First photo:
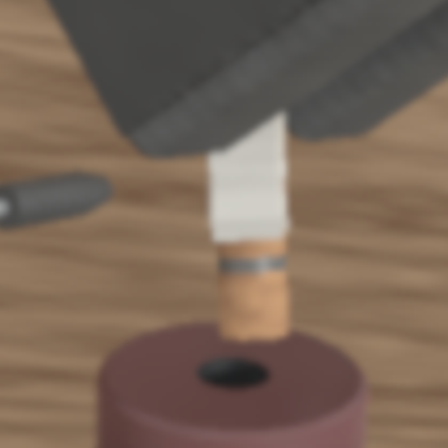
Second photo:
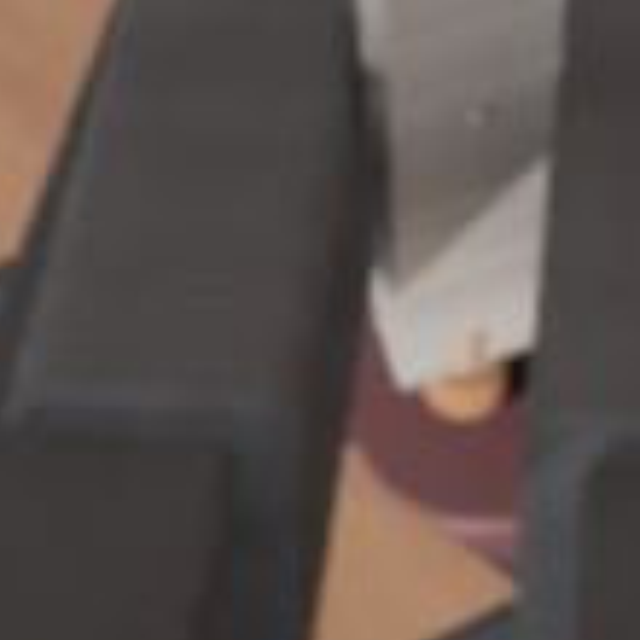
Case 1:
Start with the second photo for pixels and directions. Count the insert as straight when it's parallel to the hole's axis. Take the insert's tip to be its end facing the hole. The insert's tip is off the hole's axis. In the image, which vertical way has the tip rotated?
Down
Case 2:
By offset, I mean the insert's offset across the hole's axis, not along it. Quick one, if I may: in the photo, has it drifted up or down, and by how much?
Down, 1 mm
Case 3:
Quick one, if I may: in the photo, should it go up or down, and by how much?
Up, 1 mm
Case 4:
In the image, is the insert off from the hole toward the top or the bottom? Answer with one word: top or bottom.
bottom
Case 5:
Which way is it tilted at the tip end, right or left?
left
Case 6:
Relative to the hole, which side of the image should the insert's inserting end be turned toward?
Right
